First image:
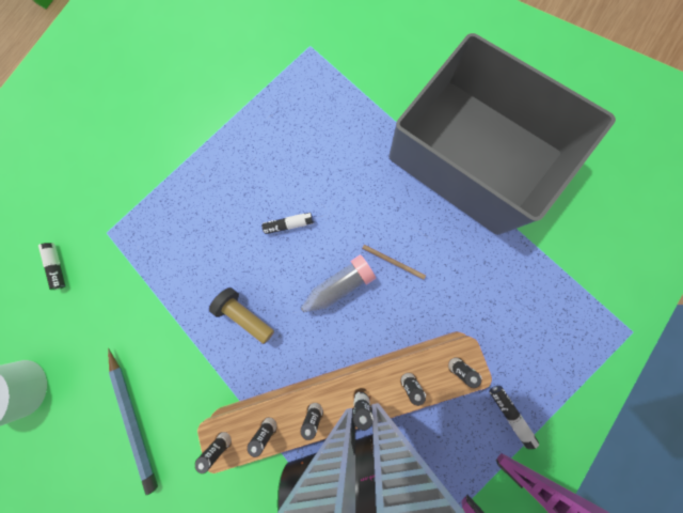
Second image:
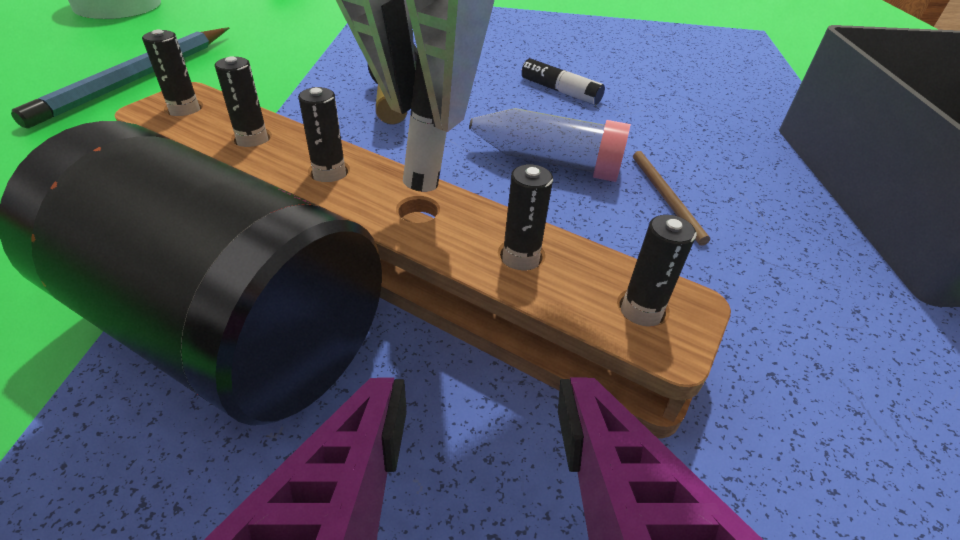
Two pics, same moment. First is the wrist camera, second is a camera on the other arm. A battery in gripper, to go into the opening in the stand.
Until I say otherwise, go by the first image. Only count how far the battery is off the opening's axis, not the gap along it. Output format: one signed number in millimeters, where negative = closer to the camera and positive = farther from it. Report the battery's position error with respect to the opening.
-1

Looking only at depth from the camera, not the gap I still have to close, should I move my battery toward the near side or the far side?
Toward the far side.

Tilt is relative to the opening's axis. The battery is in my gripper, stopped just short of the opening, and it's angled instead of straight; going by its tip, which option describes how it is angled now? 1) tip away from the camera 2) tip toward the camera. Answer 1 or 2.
1

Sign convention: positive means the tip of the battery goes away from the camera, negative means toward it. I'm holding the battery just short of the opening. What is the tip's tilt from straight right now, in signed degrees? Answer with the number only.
10
